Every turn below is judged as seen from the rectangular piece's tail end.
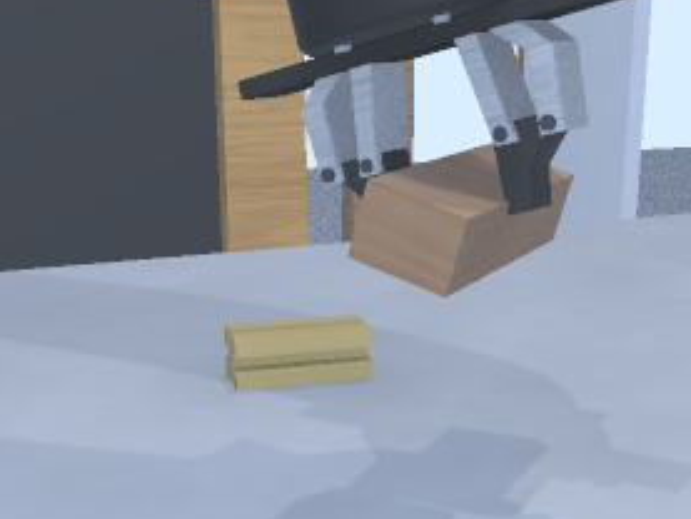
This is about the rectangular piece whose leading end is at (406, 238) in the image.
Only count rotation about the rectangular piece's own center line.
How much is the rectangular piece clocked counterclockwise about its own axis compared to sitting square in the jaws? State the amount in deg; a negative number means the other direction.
31.7
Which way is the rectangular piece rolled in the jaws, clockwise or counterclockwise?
Counterclockwise
